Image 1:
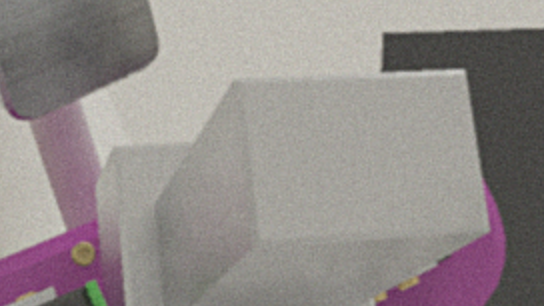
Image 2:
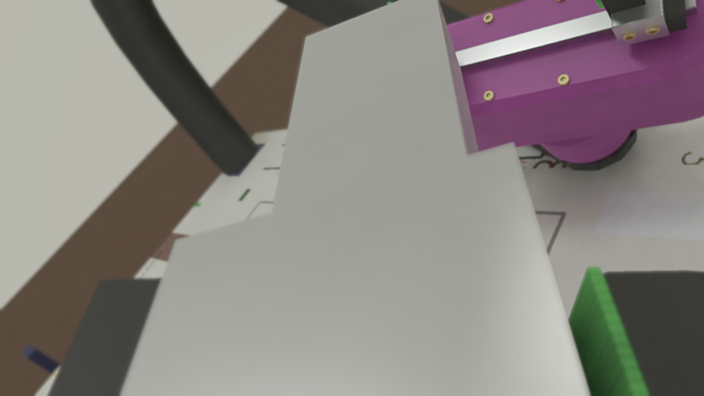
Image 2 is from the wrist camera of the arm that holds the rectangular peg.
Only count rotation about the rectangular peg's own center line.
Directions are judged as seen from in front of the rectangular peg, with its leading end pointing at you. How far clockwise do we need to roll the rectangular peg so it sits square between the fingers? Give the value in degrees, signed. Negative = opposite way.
-19

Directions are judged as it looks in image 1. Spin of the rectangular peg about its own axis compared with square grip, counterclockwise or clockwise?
clockwise

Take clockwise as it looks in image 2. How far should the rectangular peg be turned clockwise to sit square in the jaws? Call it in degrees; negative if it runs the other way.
19

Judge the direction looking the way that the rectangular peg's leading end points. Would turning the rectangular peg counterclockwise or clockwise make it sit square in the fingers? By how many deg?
19° clockwise
